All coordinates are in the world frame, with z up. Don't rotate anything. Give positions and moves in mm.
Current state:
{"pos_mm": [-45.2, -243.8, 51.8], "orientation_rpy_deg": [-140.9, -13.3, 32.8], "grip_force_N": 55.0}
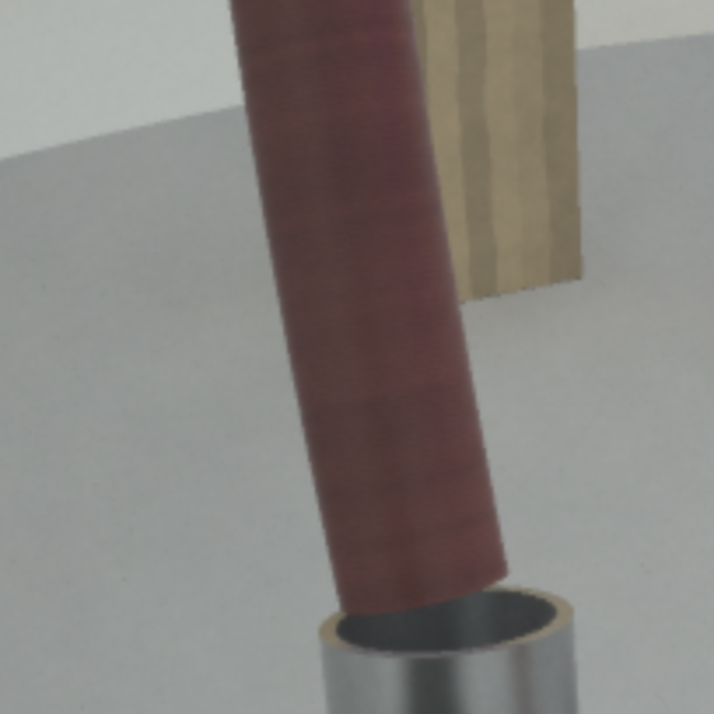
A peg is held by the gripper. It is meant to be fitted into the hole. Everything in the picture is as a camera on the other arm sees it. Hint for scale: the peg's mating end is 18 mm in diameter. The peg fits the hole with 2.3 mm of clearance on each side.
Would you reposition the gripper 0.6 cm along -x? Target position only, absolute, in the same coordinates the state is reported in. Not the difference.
[-51.2, -243.8, 51.8]
